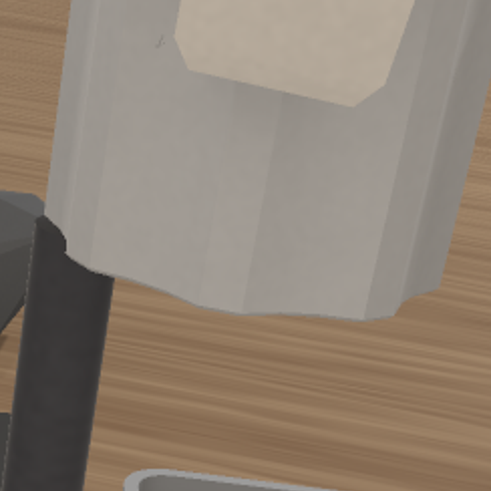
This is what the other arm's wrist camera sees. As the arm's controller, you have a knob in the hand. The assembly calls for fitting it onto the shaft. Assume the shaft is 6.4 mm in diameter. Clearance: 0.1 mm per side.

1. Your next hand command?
Move the knob 12 mm left and 5 mm farther from the camera. Then push it straight on.
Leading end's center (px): (239, 248)
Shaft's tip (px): (78, 226)
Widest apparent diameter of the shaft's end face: 87 px
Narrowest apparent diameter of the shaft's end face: 24 px
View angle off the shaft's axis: 73.9°
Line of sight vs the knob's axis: 72.6°
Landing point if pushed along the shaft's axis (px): (235, 272)
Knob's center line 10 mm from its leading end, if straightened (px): (265, 105)
